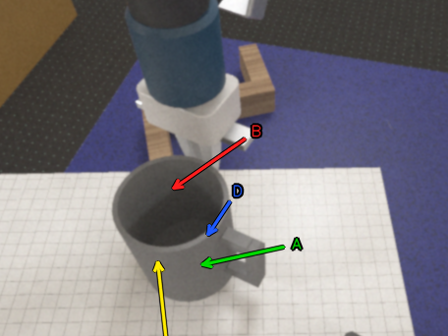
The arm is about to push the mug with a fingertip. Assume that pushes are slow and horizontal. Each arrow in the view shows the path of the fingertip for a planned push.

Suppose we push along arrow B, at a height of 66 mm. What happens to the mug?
It slides, and turns counterclockwise by about 20° (seen from above).
